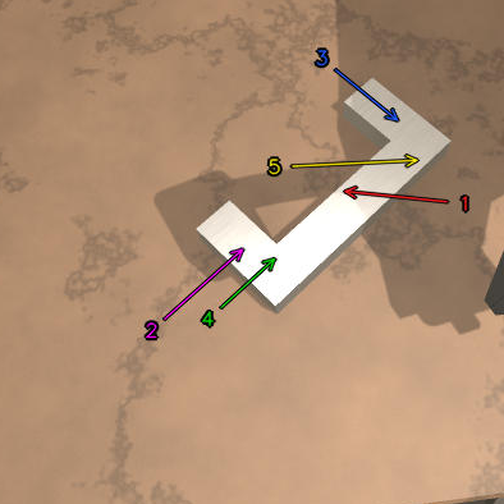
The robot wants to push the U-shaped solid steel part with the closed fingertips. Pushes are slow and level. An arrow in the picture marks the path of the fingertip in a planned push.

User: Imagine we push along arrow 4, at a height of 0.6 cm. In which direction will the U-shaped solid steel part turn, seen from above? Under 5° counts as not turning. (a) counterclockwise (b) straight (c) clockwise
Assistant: b
